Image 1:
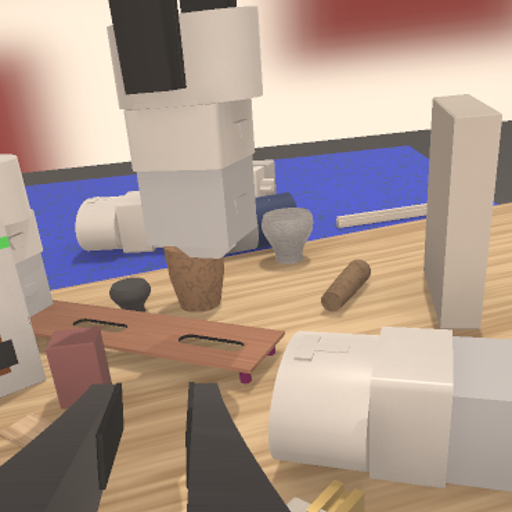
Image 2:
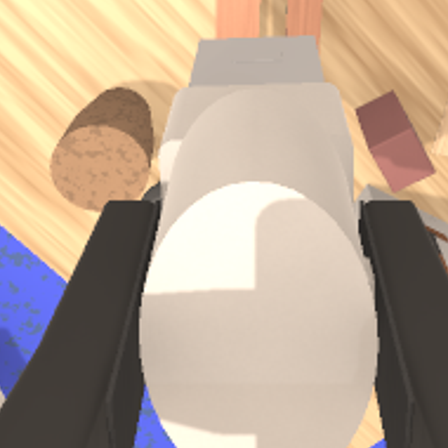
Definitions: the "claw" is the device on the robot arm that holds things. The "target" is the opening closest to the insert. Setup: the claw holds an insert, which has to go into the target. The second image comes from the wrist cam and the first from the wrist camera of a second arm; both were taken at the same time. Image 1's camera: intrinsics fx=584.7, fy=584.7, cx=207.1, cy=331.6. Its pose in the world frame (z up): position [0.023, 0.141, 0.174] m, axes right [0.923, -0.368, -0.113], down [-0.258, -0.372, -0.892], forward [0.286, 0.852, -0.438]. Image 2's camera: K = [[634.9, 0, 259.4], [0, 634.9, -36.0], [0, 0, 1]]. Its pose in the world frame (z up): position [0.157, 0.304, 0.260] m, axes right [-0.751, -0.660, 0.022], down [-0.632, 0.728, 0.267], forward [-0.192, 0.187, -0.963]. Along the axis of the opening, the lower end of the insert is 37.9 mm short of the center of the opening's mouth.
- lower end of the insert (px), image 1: (205, 256)
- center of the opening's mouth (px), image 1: (210, 342)
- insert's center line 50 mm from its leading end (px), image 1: (192, 132)
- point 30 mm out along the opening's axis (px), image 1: (202, 278)
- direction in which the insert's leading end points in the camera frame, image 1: [0.10, 0.90, 0.42]
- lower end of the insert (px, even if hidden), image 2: (259, 84)
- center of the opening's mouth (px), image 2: (272, 33)
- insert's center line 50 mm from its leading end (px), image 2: (259, 191)
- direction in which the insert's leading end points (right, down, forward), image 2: [0.00, -0.27, 0.96]
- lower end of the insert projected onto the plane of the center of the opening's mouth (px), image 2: (257, 34)
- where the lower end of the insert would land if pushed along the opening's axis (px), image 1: (215, 337)
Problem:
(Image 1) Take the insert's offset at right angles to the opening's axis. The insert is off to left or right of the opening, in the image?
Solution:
Right
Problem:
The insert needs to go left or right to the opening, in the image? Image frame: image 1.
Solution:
Left
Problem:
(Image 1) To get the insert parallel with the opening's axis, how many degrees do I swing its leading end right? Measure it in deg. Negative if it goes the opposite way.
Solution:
1
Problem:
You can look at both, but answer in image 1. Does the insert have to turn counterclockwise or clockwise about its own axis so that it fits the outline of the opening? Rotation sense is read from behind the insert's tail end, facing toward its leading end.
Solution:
clockwise
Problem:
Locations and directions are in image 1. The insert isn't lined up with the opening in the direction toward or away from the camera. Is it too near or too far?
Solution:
Too far
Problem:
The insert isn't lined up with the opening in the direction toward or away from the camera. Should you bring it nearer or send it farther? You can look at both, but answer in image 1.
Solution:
Nearer
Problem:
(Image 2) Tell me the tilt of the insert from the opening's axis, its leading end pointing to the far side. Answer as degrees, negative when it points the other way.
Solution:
0
